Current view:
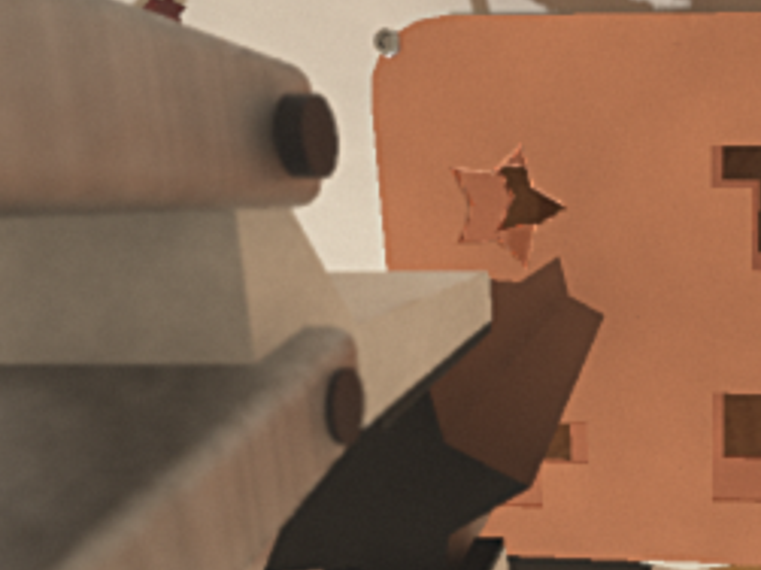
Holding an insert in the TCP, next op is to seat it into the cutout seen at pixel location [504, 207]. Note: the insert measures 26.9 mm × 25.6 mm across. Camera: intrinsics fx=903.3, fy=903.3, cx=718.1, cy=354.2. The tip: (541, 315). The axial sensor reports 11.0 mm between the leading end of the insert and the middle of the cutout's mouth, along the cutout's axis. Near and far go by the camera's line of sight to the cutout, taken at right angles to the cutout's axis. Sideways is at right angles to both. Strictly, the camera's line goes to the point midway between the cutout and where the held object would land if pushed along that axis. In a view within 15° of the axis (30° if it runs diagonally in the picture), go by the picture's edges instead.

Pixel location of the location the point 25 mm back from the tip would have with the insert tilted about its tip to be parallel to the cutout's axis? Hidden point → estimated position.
(506, 341)
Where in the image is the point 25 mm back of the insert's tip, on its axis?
(525, 333)
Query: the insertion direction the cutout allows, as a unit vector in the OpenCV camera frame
[0.09, -0.25, 0.97]
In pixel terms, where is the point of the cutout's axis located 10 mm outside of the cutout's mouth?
(490, 211)
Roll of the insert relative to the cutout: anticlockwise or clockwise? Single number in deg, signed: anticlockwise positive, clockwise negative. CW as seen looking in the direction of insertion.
0.0
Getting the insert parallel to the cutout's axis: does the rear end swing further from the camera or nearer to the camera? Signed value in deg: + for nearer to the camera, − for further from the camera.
-9.7
